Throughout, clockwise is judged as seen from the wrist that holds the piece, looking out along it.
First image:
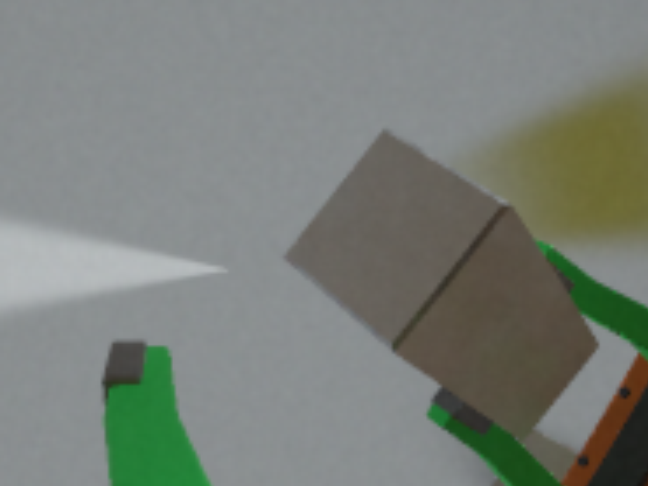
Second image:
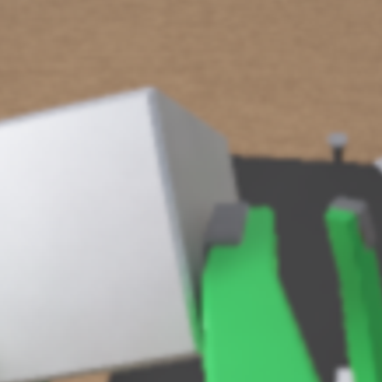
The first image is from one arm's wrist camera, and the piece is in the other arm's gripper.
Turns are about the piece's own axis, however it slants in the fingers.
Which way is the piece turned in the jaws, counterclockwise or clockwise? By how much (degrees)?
Counterclockwise, 8 deg
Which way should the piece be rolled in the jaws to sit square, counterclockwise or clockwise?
Clockwise
